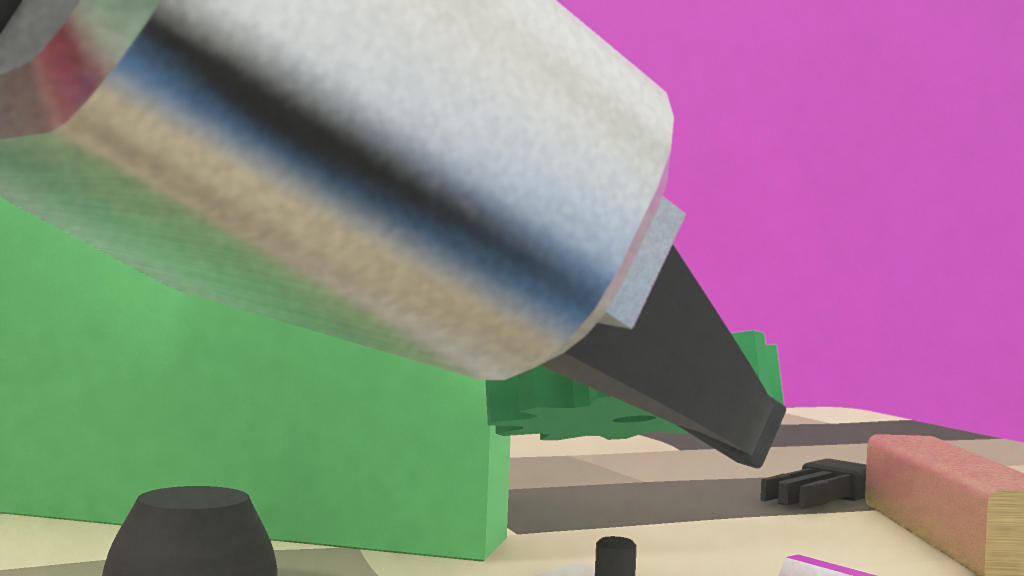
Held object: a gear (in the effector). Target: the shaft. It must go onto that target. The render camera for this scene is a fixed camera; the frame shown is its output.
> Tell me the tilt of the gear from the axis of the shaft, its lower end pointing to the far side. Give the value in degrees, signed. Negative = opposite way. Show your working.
If it were straight, the gear would be seen about 82° from end-on
It's seen about 98° from end-on
Its back end leans 98 - 82 = 16° to the far side, so its lower end points to the near side
Answer: -16

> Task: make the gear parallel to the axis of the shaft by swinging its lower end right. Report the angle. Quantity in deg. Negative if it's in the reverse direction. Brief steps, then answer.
Lower end at x=634, y=419
10 mm back along its center line: x=629, y=364
If it were straight, that would be at x=636, y=363
The difference has a component of 7.0 px left
At about 5.57 px/mm, that's 7.0 / 5.57 = 1.3 mm
Its back end leans asin(1.3 / 10) = 7° that way, so its lower end points right
Answer: -7

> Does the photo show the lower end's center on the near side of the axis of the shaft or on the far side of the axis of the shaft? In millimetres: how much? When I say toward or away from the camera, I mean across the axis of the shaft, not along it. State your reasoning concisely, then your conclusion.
Lower end at x=634, y=419, shaft at x=616, y=540
Gap along the axis ≈ 22.1 mm
Pushed straight on, it lands at x=629, y=541
Its miss has a component of 0.2 px to the near side
Scale that way ≈ 1.35 px/mm
Offset = 0.2 / 1.35 = 0.1 mm
Answer: Near side, 0.1 mm
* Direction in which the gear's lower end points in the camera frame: [0.06, 0.96, -0.27]
